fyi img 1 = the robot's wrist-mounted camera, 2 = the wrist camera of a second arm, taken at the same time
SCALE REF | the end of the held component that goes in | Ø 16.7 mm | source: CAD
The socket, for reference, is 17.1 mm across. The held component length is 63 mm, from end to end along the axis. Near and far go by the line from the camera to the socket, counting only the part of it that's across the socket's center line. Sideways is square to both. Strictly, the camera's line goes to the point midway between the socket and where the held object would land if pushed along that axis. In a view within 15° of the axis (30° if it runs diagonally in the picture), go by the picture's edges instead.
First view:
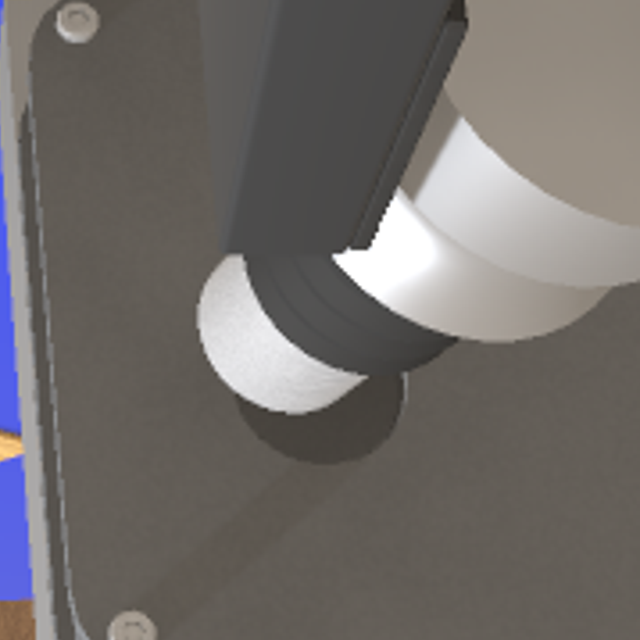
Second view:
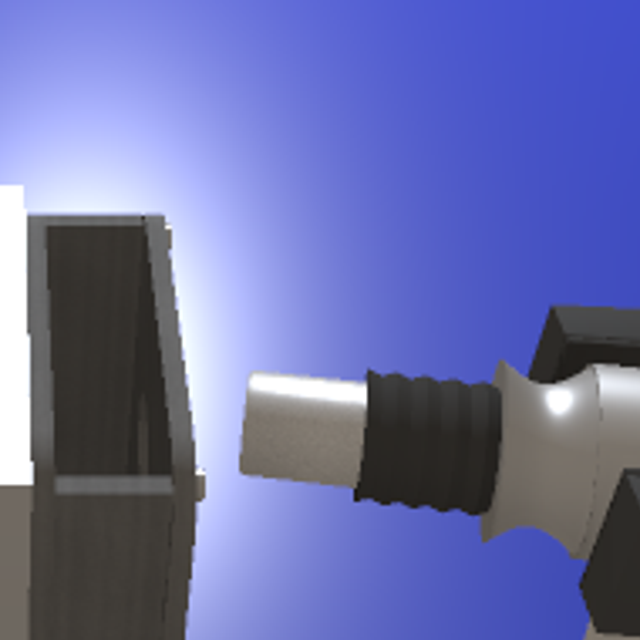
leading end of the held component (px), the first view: [279, 330]
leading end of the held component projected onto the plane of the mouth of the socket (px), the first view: [256, 377]
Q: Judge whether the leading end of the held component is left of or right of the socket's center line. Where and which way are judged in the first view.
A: left
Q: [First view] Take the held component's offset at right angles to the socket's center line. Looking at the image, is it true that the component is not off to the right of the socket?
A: Yes
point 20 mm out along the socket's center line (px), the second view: [290, 446]
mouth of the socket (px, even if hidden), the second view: [162, 446]
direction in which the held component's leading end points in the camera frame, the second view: [-0.99, -0.10, 0.12]
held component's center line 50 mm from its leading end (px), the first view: [534, 102]
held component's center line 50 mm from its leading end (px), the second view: [564, 458]
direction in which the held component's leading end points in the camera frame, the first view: [-0.20, 0.35, 0.91]
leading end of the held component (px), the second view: [243, 422]
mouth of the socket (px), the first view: [319, 380]
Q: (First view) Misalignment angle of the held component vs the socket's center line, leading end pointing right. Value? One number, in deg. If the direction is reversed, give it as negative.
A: -10
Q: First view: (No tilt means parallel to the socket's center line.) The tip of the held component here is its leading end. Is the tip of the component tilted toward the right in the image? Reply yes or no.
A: no
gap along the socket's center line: 13.4 mm
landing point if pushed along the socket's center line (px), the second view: [159, 422]
